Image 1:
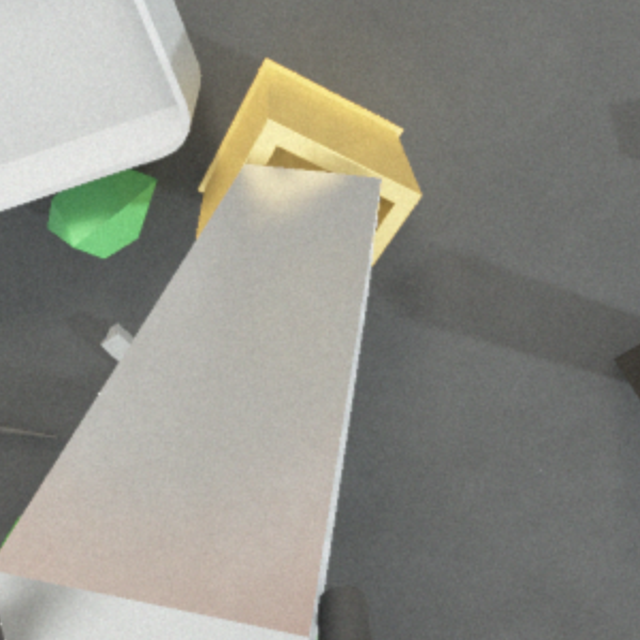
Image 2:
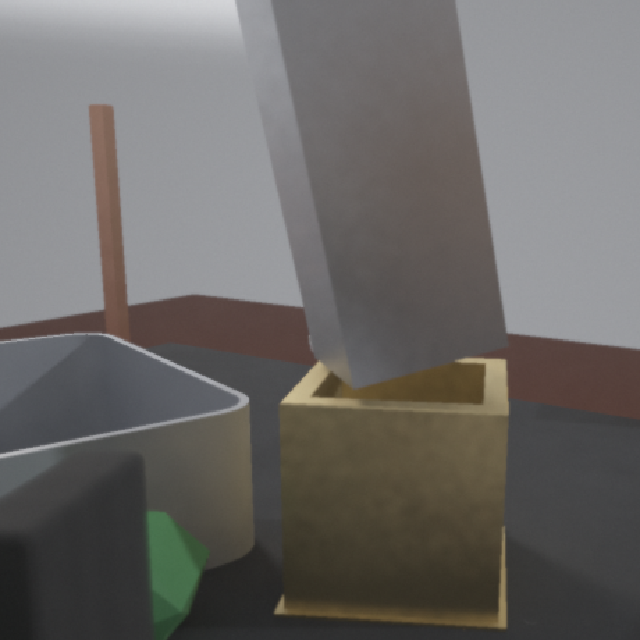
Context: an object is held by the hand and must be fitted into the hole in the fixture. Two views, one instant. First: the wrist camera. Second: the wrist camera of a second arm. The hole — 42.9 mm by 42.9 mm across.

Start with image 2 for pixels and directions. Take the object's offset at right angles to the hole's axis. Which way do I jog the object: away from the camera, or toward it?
toward
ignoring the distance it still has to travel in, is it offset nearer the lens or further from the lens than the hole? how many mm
further from the lens, 2 mm
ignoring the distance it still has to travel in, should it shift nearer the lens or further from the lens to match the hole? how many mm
nearer the lens, 2 mm
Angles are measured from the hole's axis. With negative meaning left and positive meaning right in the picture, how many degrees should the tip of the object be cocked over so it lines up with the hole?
-11°
